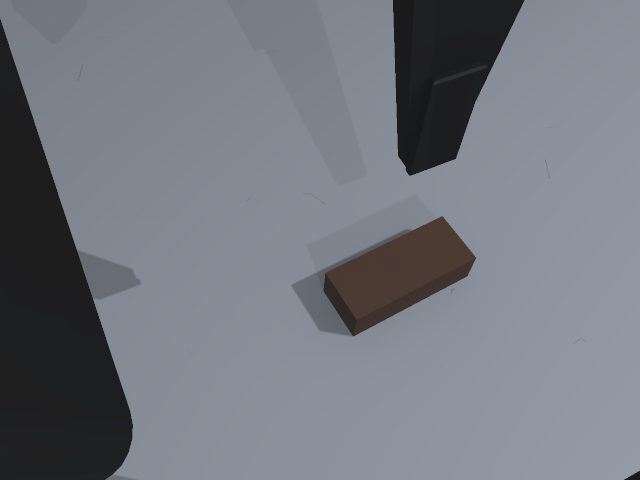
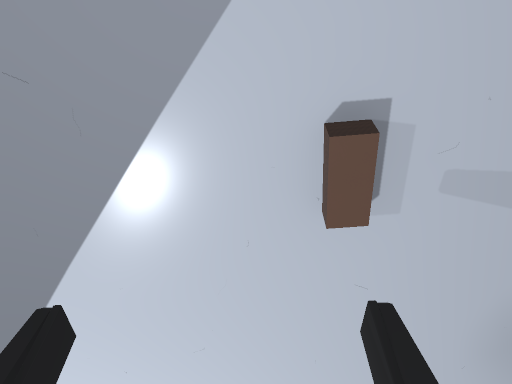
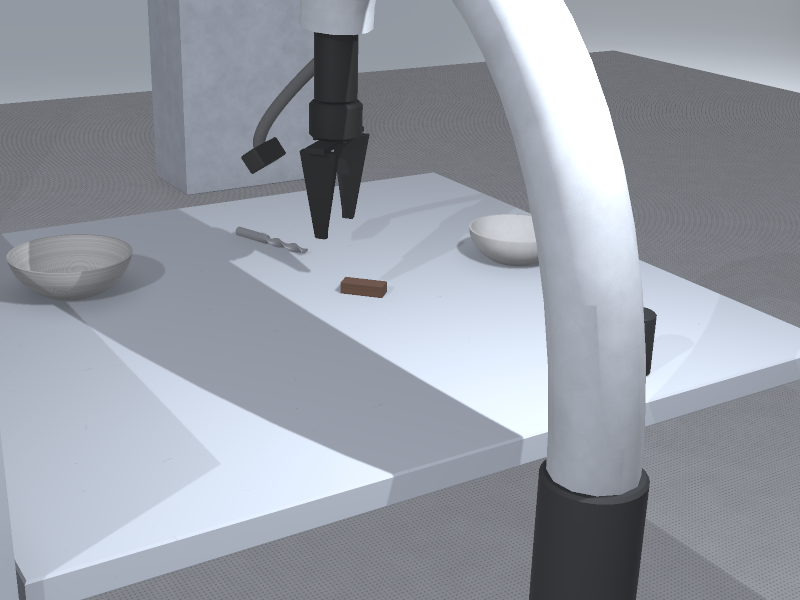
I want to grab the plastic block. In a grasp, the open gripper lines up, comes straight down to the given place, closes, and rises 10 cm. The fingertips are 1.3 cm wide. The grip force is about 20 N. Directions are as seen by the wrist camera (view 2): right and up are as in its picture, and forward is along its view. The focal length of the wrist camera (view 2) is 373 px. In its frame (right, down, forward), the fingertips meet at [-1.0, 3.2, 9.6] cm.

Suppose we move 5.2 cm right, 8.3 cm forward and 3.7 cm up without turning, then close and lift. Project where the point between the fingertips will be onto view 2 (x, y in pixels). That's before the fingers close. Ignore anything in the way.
[344, 181]

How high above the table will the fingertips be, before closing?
0.6 cm

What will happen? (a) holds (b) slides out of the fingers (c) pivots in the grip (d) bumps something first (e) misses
a
